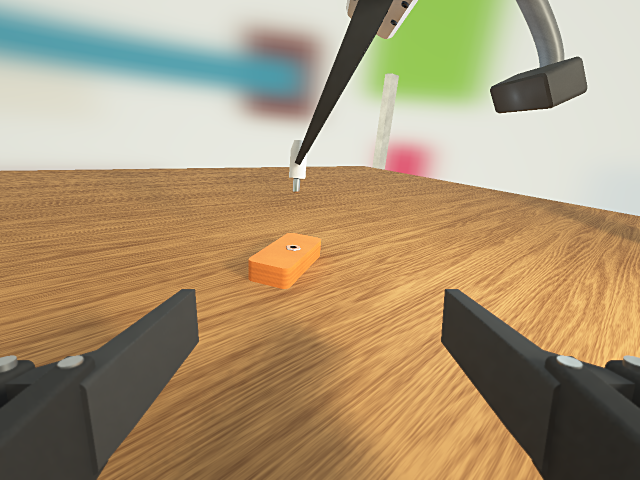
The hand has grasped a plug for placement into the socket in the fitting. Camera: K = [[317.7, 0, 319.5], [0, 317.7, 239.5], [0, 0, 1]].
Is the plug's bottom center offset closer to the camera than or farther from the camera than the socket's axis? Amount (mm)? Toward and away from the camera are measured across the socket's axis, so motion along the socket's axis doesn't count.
Hard to tell from this view: probably between 2 mm closer and 8 mm farther. I'd look again from closer, or from another side.
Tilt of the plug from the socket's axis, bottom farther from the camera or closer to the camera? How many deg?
closer, 7°
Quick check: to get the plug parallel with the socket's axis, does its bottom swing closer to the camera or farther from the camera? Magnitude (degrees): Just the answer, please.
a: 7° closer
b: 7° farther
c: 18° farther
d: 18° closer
b
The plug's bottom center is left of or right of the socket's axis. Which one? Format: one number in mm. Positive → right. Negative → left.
-1
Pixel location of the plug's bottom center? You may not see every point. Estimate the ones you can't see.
(296, 192)
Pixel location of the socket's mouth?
(293, 247)
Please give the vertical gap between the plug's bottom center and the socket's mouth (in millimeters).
45 mm
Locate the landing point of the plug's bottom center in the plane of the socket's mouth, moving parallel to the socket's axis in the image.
(292, 246)
